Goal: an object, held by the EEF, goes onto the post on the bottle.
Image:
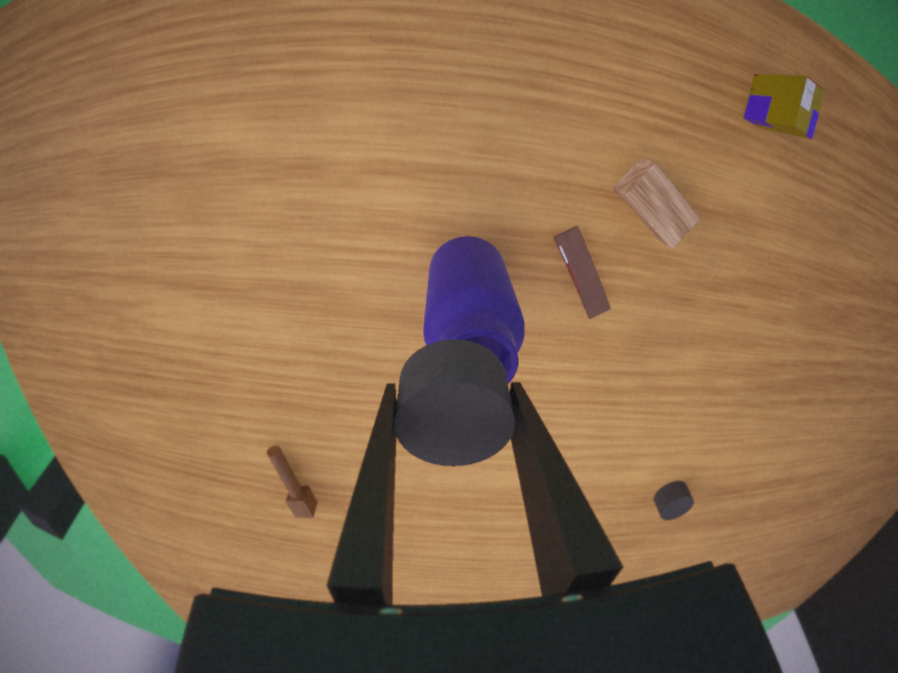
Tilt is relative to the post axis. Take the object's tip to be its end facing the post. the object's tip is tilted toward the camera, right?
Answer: yes

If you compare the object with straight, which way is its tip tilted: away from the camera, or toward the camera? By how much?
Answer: Toward the camera, 3 degrees

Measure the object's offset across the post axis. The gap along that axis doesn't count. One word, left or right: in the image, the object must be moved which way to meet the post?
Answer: right

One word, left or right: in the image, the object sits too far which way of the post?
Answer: left

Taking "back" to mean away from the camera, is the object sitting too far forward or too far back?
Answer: too far forward

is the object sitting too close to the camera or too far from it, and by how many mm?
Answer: too close to the camera, 5.6 mm

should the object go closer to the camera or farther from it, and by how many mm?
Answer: farther from the camera, 5.6 mm
